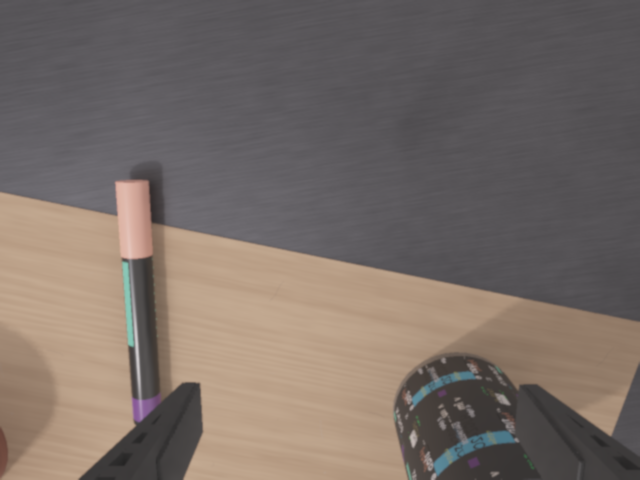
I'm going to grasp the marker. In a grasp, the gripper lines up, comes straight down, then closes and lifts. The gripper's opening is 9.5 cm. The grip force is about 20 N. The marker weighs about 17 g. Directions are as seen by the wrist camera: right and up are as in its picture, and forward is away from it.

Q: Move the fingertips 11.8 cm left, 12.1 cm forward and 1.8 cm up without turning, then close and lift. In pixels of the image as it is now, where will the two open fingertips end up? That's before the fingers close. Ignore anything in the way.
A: [45, 299] and [214, 299]

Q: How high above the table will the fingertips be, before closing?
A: 0.7 cm

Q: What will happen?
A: It's held firmly, and lifts cleanly.
